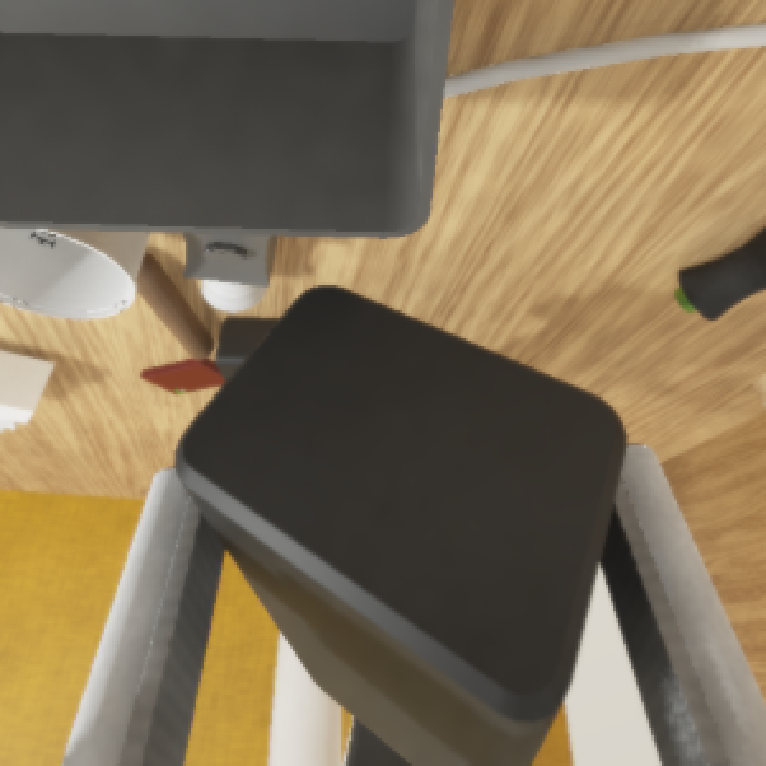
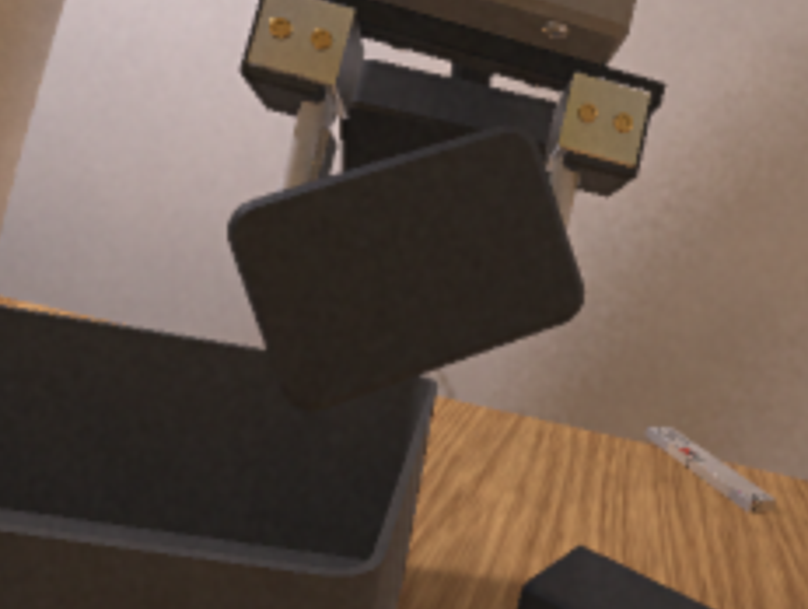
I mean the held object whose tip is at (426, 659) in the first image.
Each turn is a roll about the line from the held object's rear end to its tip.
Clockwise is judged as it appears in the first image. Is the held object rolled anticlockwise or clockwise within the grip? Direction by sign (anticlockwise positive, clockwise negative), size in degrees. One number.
-32
